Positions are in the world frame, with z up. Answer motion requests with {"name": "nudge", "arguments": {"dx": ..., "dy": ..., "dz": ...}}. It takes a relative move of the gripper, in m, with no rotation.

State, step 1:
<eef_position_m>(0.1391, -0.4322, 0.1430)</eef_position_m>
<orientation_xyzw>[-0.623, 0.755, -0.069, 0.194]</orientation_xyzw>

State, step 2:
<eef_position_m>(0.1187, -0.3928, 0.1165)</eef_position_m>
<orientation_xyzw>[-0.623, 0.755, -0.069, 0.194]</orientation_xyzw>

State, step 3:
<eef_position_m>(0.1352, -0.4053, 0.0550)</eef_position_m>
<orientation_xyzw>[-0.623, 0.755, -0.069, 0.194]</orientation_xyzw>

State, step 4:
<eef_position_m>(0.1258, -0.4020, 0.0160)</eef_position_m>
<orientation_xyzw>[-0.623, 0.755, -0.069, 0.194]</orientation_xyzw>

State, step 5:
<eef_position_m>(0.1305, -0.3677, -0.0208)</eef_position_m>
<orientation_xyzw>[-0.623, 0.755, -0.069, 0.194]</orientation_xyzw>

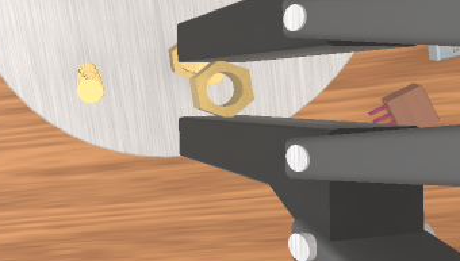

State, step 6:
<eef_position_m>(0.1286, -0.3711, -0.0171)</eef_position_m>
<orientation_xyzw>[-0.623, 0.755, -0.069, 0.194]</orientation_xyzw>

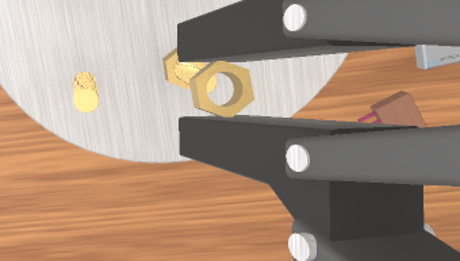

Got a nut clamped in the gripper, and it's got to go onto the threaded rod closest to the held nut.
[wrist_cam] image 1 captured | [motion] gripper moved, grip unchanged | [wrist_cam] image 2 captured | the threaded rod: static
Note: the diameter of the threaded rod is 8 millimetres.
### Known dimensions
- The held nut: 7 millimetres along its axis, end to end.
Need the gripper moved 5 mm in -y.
{"name": "nudge", "arguments": {"dx": 0.0000, "dy": -0.0050, "dz": 0.0000}}
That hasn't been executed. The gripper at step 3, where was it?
(0.1352, -0.4053, 0.0550)
